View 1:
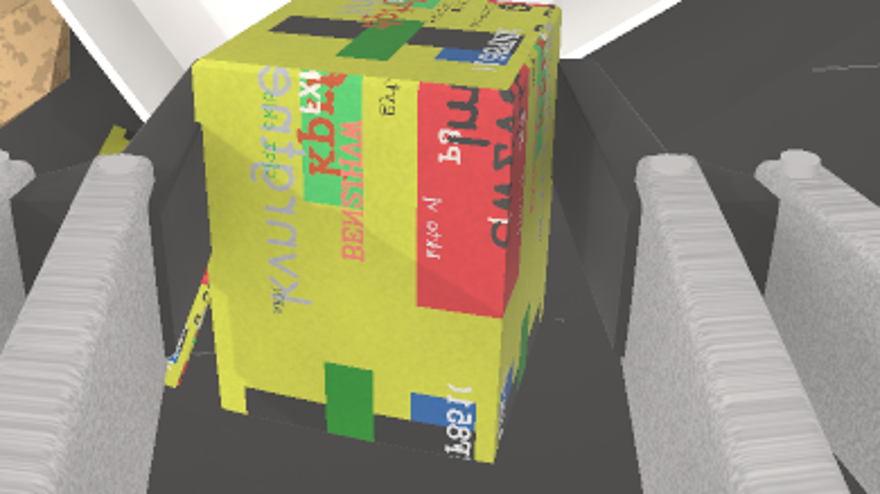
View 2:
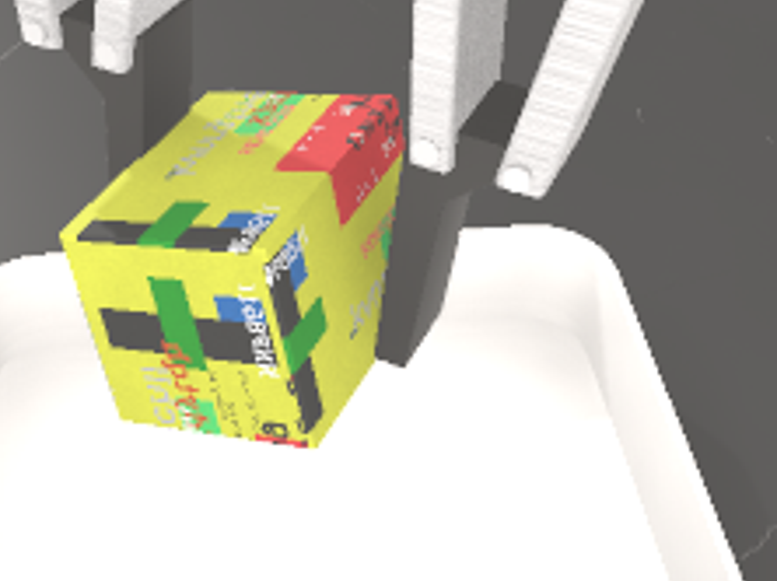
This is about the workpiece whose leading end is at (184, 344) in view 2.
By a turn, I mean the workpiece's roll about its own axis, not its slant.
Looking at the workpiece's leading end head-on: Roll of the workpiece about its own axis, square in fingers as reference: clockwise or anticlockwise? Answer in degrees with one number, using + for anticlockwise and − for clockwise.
17.0
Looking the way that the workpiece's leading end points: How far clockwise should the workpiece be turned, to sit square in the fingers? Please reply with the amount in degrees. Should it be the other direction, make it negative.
-17.0
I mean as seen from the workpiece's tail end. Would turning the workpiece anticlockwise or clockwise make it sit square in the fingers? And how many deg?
Anticlockwise, 17.0°
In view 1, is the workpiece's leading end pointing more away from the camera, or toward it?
Away
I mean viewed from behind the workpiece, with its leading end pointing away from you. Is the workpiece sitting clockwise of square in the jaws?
Yes
